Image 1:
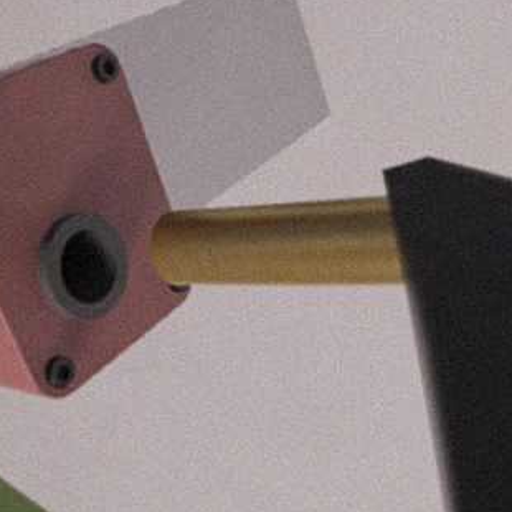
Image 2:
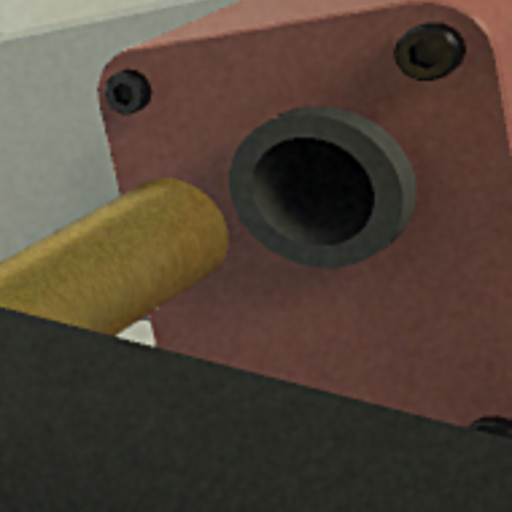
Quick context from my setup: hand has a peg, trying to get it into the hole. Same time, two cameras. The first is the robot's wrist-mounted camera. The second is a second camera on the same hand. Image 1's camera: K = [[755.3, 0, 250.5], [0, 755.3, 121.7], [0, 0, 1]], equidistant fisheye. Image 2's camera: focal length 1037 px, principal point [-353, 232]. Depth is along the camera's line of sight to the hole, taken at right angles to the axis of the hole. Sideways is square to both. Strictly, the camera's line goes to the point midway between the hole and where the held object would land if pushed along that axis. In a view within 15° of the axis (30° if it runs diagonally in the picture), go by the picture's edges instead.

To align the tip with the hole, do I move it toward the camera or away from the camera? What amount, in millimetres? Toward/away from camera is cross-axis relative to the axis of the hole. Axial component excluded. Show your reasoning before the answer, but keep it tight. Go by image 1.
Image 1: tip at [170, 247], hole at [89, 266]
Image 2: tip at [180, 225], hole at [310, 192]
Let g be the gap along the axis, d the offset away from image 1's camera, and s the offset downward in image 1
s ≈ -3.2 mm
In image 1 it looks 13.8 mm out along the axis: 0.64 g + 0.77 d + 0.01 s = 13.8
In image 2 it looks -4.5 mm across the axis (down is positive): -0.84 d - 0.55 s = -4.5
Solving: g = 12.6 mm, d = 7.5 mm
So: 7.5 mm toward
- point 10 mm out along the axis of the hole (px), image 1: [128, 266]
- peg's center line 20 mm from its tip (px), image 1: [263, 245]
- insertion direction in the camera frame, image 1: [-0.79, 0.13, 0.60]
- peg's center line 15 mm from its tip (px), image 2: [102, 272]
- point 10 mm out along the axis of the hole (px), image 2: [263, 221]
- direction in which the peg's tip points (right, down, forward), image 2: [0.81, -0.34, 0.47]
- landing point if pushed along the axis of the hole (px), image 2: [240, 190]
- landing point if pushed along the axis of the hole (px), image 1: [120, 248]
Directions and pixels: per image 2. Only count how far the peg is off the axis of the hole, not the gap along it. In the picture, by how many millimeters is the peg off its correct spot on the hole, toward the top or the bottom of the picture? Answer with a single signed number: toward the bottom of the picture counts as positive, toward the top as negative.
-4.3 mm
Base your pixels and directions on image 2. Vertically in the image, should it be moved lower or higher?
Lower
